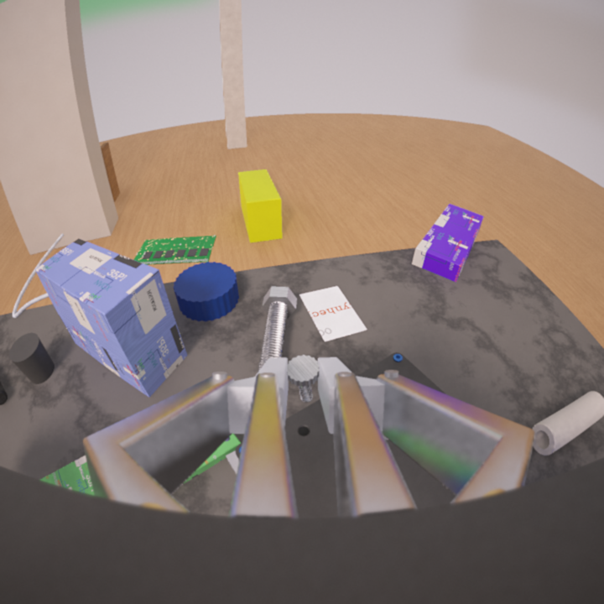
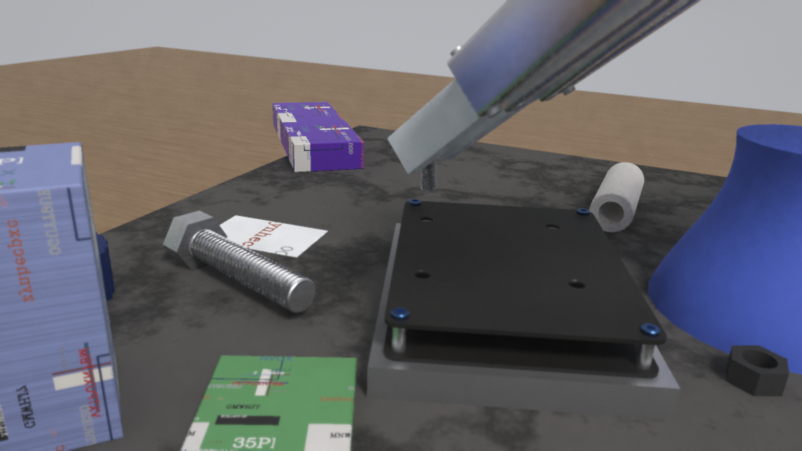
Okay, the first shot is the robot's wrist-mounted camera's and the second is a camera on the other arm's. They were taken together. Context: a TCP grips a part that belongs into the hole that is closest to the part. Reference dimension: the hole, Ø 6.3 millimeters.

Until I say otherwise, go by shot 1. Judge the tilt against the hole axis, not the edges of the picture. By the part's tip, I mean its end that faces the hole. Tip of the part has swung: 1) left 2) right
2

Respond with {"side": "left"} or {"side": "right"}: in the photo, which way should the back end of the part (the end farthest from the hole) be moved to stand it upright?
{"side": "right"}
